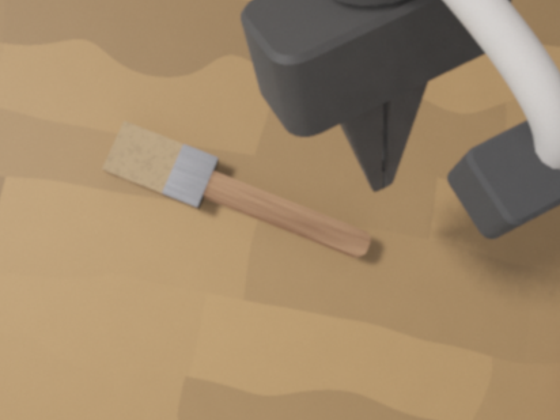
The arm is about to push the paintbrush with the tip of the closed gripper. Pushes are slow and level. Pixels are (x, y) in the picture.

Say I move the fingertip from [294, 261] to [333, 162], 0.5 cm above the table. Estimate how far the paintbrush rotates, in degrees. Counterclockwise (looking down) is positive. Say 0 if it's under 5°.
32
